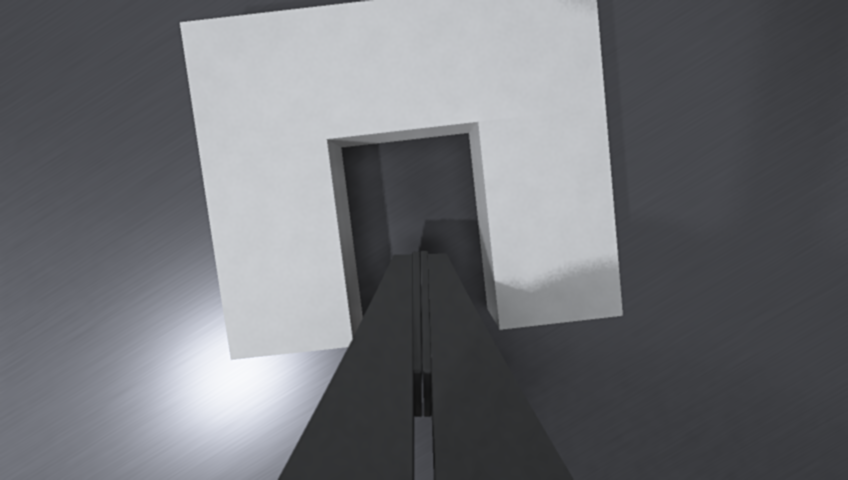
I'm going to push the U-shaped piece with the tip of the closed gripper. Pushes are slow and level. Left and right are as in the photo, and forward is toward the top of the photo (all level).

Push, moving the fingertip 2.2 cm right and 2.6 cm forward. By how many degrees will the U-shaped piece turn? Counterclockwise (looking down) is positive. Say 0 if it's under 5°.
22
